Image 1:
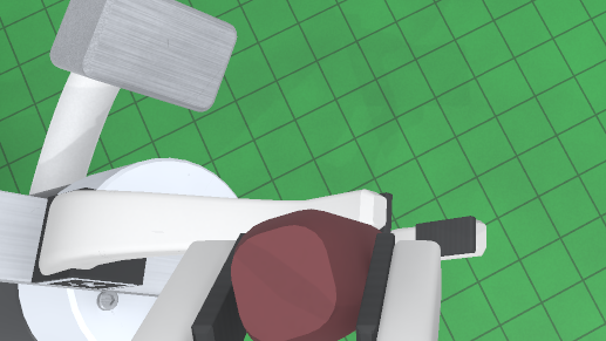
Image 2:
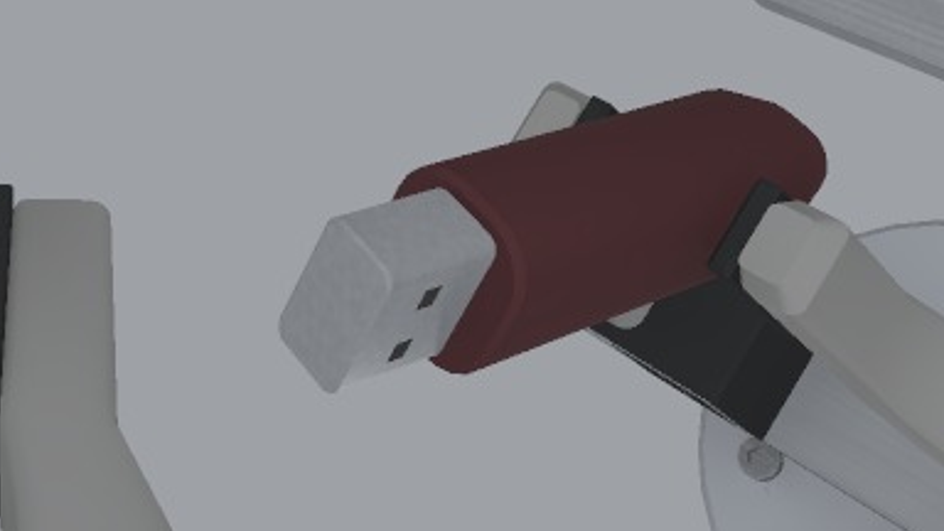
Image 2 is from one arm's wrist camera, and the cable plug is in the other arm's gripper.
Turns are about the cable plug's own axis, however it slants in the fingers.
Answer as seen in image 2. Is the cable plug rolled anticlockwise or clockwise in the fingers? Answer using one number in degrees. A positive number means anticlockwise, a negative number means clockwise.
-16.7

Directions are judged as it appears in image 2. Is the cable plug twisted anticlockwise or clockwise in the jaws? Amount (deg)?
16.7 deg clockwise

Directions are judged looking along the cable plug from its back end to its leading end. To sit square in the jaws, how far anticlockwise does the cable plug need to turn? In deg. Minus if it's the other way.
-16.7
